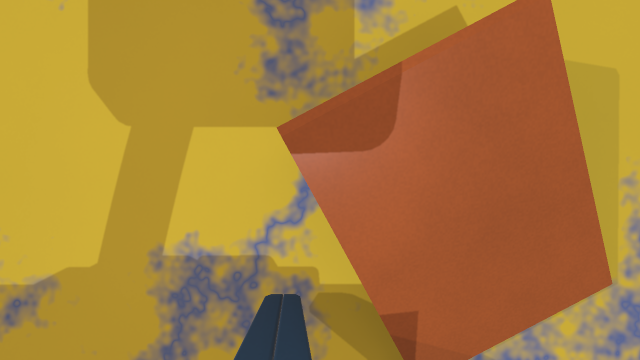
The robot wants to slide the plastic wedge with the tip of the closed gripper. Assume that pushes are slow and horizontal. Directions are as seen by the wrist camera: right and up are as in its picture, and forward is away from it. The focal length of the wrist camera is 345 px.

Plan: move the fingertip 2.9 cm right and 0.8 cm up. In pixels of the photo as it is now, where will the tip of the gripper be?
[401, 271]

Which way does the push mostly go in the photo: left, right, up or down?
right

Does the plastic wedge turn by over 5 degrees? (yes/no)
yes

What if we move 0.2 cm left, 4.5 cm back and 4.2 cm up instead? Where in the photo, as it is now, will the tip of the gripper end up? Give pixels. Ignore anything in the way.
[230, 85]
